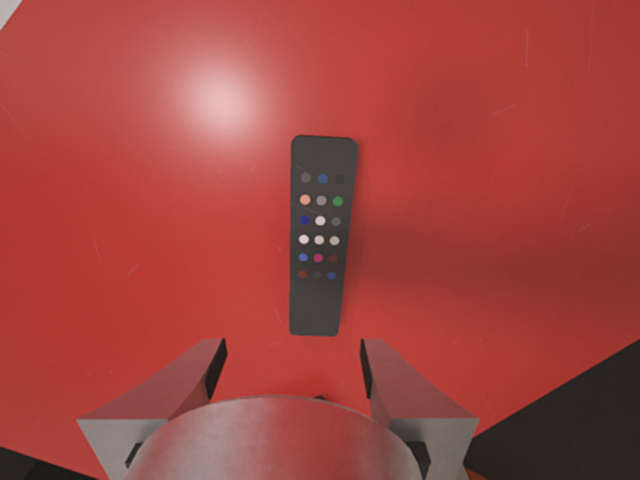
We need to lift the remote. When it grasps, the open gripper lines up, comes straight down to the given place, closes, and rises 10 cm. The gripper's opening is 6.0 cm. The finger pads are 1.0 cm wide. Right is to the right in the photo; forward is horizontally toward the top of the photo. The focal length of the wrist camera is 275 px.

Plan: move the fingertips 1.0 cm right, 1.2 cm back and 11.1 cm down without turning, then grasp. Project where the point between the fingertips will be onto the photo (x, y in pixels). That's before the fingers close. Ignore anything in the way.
[316, 254]

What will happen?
It's held firmly, and lifts cleanly.
